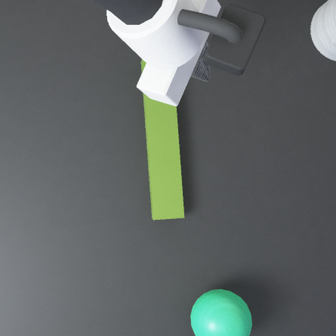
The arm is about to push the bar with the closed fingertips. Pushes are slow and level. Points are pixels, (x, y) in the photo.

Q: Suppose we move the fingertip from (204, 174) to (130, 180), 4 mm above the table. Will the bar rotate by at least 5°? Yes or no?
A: Yes

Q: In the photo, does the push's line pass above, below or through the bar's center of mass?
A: Below it

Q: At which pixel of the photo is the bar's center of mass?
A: (162, 138)

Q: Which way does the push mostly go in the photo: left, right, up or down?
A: left
